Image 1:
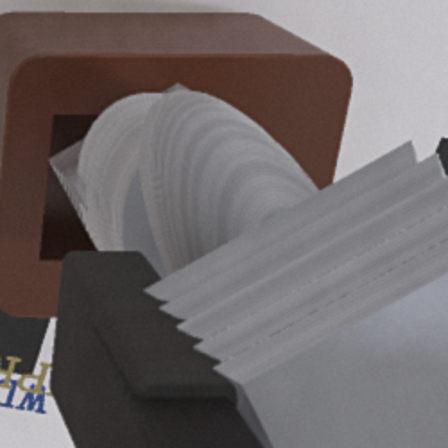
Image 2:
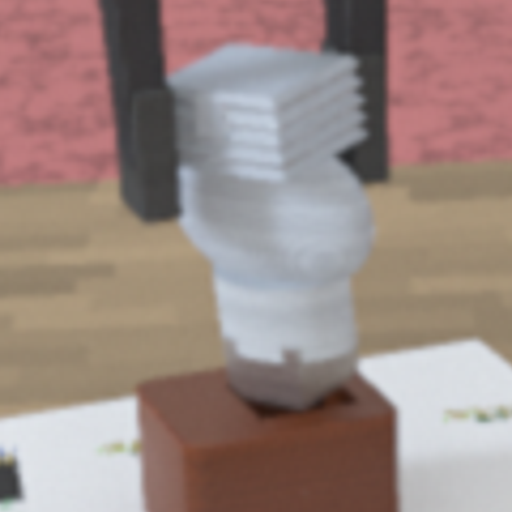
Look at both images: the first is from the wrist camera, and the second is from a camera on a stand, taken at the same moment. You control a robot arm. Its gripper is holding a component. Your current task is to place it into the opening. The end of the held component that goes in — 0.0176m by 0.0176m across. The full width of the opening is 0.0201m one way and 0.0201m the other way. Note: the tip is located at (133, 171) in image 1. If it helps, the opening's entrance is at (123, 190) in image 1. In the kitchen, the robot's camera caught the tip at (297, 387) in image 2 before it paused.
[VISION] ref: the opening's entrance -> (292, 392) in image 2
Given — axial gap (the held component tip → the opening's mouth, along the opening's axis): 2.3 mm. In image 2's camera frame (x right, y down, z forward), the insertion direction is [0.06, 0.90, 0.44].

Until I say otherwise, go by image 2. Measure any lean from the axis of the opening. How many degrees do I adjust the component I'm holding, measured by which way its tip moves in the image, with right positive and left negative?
-6°
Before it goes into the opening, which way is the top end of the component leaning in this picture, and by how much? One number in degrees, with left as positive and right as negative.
6°
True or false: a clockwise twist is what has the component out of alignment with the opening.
False
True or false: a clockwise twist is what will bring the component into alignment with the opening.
True
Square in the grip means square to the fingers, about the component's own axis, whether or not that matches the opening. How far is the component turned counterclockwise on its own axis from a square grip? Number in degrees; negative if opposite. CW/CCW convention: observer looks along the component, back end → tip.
+32
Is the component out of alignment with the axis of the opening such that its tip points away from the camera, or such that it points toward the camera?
away
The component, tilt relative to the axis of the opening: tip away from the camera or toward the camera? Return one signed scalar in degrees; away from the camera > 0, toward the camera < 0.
+2
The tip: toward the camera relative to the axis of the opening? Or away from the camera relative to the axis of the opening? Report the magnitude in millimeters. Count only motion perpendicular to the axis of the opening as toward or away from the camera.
toward, 3 mm
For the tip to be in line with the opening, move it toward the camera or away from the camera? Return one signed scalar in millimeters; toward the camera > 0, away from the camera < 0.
-3
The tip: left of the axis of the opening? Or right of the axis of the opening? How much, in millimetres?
right, 1 mm
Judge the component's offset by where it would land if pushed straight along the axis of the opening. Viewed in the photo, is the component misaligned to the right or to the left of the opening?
Right
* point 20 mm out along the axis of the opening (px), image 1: (169, 251)
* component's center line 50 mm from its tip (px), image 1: (351, 363)
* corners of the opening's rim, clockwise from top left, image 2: (225, 383), (323, 366), (360, 402), (259, 420)
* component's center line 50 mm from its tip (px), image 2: (260, 136)
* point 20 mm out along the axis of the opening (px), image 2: (288, 293)
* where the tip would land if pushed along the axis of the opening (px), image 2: (297, 399)
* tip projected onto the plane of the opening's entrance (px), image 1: (128, 165)
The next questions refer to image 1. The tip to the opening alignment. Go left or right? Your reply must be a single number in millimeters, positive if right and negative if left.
0
